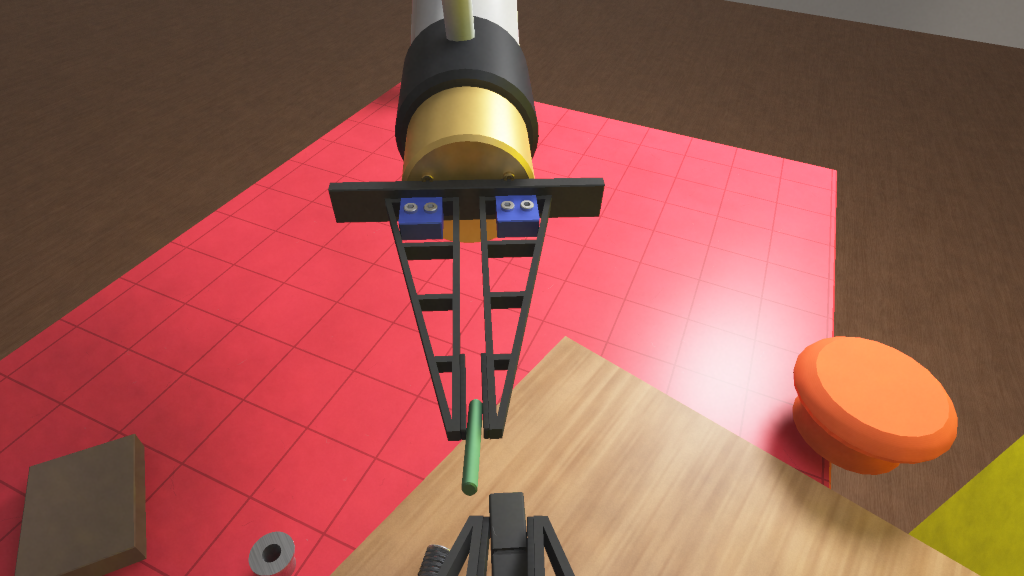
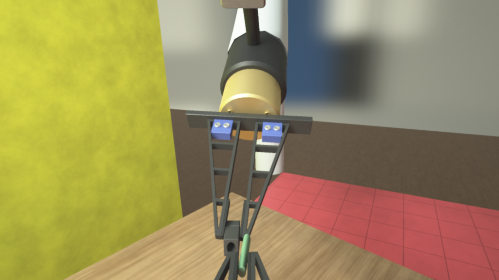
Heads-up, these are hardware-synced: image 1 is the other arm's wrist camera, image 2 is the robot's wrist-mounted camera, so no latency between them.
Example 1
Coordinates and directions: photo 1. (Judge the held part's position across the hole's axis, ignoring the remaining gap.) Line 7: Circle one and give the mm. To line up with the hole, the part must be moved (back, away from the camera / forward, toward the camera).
Back, away from the camera, 7.2 mm

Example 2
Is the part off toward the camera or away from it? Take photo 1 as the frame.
toward

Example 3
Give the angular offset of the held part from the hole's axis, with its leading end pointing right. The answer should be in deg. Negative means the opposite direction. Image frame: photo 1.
-5

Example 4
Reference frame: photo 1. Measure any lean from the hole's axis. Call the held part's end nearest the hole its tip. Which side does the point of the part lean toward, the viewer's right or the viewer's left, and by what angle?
The viewer's left, 5°

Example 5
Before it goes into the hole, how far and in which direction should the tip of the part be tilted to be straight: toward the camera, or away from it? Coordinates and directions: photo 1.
3° away from the camera
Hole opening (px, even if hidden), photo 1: (505, 501)
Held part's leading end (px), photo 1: (469, 490)
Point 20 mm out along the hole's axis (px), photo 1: (502, 437)
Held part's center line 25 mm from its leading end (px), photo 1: (475, 413)
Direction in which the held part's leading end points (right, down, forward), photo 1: [-0.02, 0.68, -0.73]
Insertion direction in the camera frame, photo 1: [0.07, 0.72, -0.69]
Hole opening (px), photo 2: (231, 248)
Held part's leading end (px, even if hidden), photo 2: (247, 238)
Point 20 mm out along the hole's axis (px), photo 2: (228, 270)
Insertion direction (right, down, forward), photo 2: [0.01, -0.24, 0.97]
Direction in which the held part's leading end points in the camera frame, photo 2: [0.10, -0.30, 0.95]
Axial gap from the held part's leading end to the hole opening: 0.6 mm
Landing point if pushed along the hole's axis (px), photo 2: (247, 237)
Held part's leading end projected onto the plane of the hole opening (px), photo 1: (469, 492)

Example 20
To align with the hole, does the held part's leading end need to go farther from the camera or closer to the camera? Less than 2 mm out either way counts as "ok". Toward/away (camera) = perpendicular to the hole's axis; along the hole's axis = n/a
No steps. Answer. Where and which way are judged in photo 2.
Farther

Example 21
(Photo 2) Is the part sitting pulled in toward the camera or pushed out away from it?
Pulled in toward the camera, 7.9 mm.
